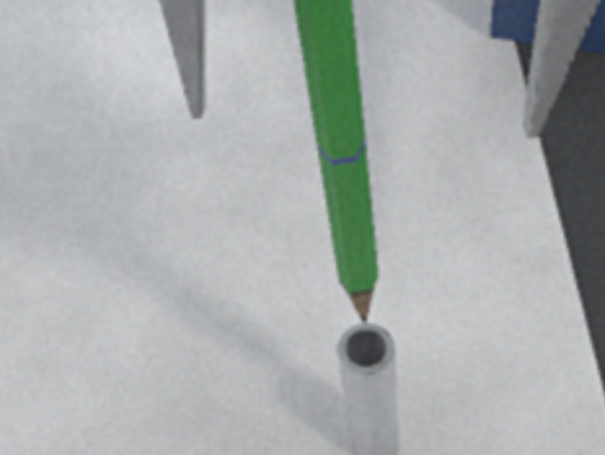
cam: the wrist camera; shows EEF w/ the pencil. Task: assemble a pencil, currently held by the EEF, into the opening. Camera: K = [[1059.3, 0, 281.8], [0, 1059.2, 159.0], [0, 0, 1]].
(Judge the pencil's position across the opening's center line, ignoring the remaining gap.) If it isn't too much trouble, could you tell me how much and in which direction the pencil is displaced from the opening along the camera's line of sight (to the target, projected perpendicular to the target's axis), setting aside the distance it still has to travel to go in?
4.5 mm away from the camera
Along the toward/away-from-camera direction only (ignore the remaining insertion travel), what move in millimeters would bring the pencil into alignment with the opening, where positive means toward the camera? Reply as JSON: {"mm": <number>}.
{"mm": 4.5}
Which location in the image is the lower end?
x=364, y=321
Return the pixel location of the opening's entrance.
x=365, y=347
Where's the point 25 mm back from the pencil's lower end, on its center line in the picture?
x=356, y=258
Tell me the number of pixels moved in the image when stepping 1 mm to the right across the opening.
5.0
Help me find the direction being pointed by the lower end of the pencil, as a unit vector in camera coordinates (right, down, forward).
[0.12, 0.58, 0.80]
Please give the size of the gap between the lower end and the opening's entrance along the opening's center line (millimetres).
2.4 mm
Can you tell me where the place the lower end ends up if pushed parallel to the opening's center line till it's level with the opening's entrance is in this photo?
x=365, y=327
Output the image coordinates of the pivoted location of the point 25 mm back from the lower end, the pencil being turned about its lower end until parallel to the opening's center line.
x=358, y=258
